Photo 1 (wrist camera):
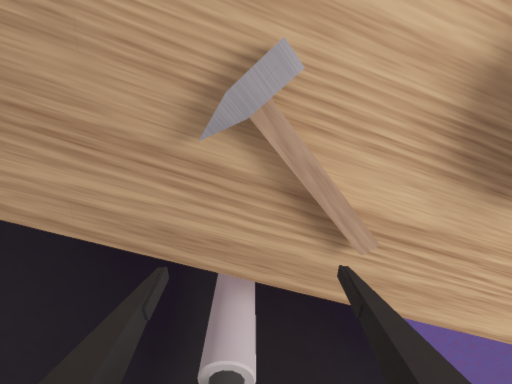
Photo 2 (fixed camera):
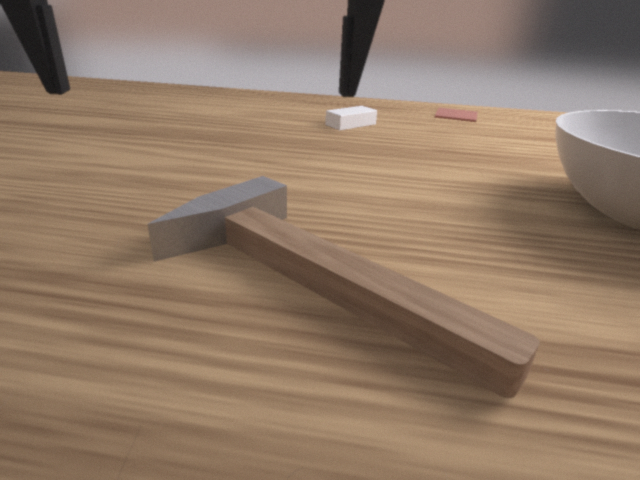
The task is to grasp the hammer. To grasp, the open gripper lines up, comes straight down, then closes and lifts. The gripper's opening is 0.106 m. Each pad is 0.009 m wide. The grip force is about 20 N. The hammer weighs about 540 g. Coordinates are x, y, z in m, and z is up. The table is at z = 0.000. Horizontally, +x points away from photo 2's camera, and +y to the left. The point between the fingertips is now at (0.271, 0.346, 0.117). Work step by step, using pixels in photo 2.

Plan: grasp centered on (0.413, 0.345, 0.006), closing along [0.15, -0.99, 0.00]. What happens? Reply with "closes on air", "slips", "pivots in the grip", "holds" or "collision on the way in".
Open fingertips: (192, 203) and (326, 200)
Their height above the table: 0.006 m
Way in: clear.
The fingers overlap it by 0.021 m from their tips.
They meet a corner or a slope.
That's too steep for friction to hold.
Answer: slips
